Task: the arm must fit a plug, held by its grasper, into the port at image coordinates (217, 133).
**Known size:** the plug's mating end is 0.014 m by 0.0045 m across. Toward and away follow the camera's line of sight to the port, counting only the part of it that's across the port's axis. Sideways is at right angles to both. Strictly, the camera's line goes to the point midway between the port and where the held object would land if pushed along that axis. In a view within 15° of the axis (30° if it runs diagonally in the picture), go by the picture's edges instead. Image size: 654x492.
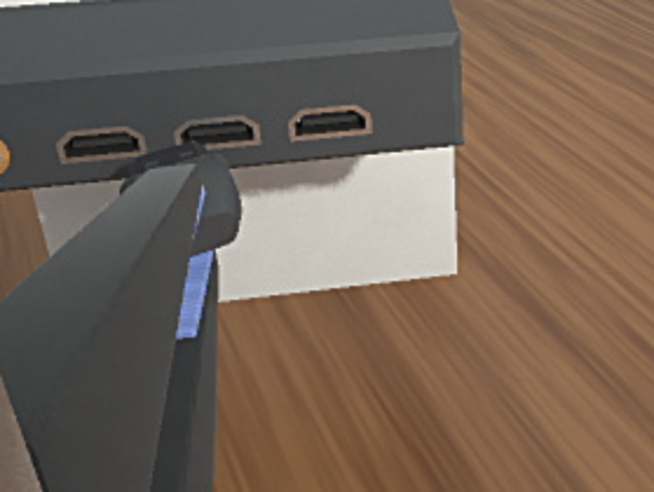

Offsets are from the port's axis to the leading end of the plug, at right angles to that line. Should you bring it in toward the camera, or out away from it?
In toward the camera
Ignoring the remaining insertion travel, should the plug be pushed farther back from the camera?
No.
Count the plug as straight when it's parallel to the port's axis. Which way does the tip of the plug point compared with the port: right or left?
Left
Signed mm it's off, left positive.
7.6 mm
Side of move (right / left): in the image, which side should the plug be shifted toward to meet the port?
Right
